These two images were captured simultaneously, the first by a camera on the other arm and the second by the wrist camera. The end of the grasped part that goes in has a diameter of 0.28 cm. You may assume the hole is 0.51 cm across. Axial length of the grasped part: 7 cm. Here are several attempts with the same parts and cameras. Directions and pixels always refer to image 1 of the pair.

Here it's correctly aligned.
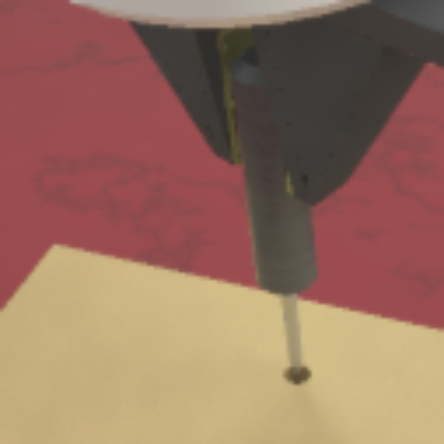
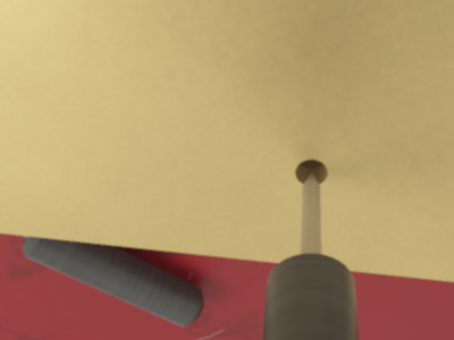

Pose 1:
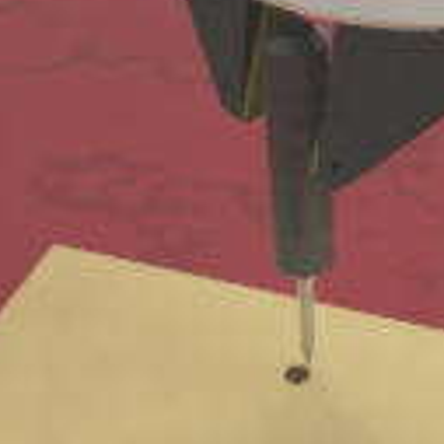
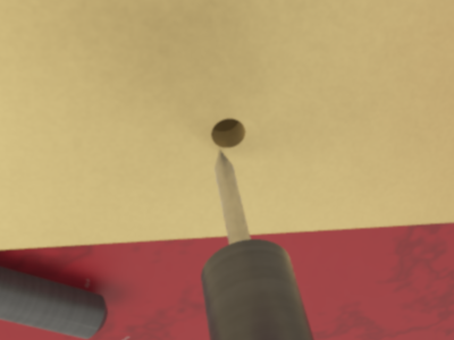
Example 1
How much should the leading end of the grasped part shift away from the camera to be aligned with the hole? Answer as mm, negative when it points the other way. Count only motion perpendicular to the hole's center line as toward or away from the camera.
-2
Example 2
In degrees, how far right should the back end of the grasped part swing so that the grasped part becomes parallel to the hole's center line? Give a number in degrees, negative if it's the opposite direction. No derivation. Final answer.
-2.4
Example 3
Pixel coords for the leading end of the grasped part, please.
(308, 364)
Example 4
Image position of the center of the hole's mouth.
(297, 374)
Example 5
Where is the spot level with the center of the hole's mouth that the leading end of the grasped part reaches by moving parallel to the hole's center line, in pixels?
(308, 364)

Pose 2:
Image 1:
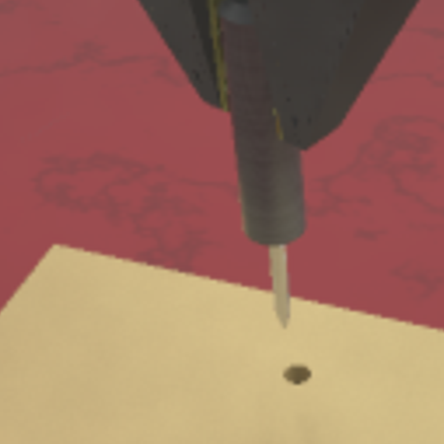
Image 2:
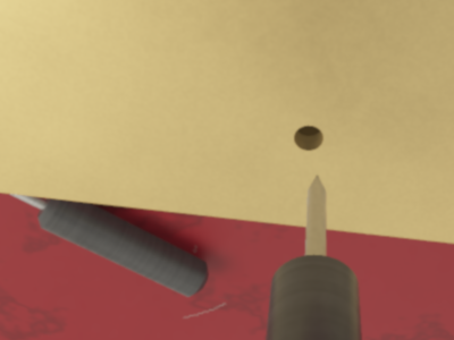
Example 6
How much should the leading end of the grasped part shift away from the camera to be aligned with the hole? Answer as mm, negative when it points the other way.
0
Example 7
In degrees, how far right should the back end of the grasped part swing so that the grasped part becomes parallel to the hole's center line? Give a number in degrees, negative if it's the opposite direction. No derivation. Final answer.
-0.7
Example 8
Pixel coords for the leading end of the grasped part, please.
(284, 328)
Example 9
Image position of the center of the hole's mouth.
(297, 374)
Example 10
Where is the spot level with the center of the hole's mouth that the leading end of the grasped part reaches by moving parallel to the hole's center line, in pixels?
(289, 374)

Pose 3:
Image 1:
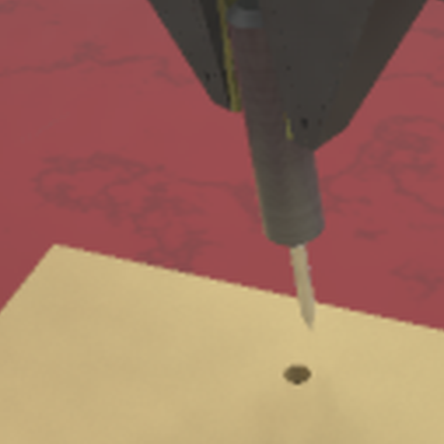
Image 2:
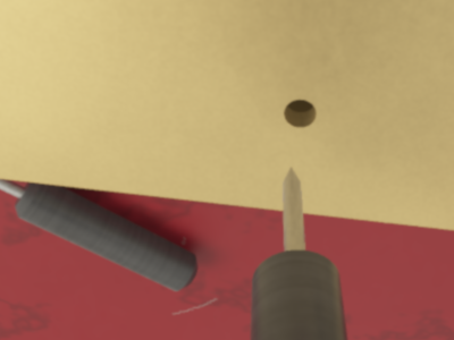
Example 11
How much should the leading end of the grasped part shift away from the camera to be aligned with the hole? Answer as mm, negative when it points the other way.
-6
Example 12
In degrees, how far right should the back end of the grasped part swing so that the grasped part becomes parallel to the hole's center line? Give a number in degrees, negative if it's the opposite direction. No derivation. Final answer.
2.8
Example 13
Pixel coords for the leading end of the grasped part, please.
(310, 329)
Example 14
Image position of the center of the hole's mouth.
(297, 374)
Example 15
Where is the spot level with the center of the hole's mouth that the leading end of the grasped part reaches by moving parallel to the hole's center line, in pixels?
(312, 350)
